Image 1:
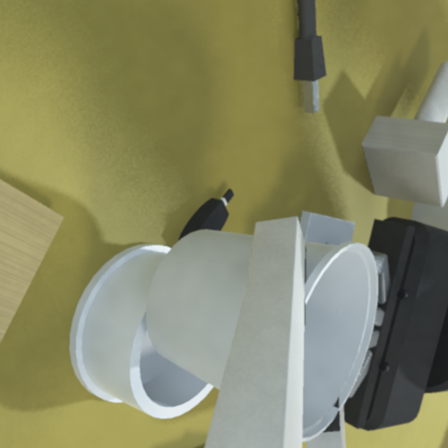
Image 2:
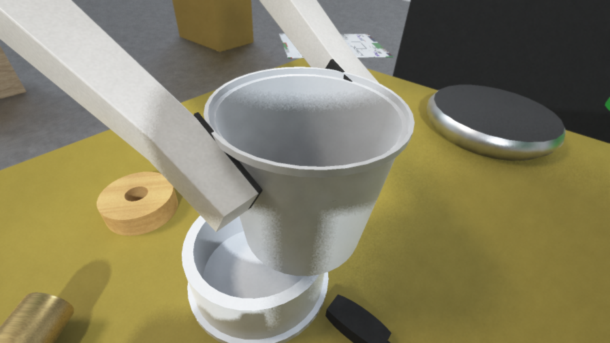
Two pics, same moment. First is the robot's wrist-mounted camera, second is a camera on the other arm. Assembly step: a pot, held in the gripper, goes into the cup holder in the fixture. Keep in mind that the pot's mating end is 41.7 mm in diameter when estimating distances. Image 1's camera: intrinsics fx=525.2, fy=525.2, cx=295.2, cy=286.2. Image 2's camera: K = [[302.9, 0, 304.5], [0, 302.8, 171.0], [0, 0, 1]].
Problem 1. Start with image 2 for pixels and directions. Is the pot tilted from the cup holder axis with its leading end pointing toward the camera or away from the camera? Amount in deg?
0 deg
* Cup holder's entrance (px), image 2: (257, 240)
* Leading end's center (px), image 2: (302, 225)
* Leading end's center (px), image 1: (196, 296)
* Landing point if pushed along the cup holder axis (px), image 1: (189, 294)
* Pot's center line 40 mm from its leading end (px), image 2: (308, 132)
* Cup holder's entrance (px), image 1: (190, 342)
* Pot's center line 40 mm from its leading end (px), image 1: (308, 333)
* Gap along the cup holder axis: 2.6 mm
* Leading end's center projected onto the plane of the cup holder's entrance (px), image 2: (302, 229)
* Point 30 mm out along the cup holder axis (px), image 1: (267, 372)
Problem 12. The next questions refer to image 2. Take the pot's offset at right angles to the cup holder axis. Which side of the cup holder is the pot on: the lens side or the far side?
the far side
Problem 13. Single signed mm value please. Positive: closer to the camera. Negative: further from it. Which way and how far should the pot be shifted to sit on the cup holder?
4.4
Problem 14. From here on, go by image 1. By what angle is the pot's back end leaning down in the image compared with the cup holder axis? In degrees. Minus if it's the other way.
0
